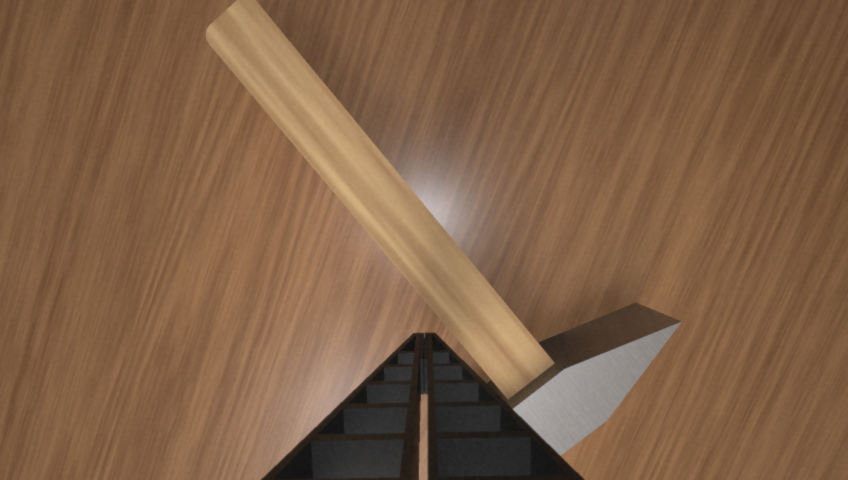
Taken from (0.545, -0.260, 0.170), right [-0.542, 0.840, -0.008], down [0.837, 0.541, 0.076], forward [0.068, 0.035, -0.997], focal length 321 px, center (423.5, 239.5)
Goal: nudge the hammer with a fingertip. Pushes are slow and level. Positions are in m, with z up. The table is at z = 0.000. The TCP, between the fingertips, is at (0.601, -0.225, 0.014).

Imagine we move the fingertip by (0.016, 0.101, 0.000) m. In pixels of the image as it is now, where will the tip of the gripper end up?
(572, 475)

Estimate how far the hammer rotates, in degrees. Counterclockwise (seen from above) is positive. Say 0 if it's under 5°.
52
